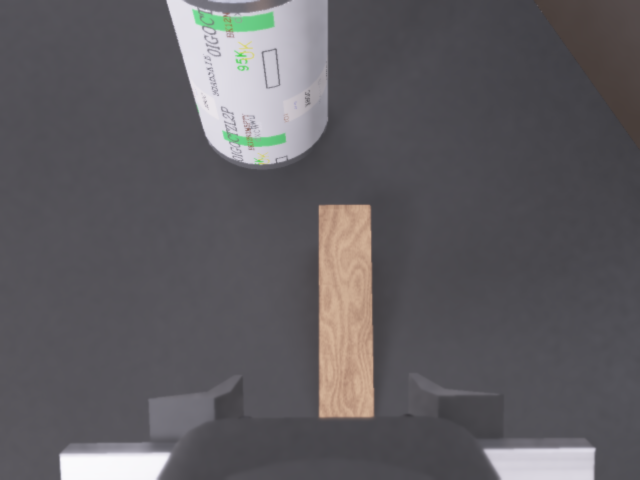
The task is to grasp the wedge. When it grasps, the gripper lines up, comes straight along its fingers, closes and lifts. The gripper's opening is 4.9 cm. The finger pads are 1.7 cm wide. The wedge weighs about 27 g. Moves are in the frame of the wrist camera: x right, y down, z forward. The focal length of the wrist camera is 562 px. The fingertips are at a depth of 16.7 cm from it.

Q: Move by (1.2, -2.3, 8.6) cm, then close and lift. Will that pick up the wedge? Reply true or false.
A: false

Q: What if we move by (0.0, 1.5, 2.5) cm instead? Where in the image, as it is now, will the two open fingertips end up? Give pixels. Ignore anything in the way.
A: (253, 424) and (397, 423)

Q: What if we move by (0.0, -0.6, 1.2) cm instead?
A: (248, 372) and (402, 370)

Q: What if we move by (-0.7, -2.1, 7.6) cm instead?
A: (251, 302) and (364, 300)
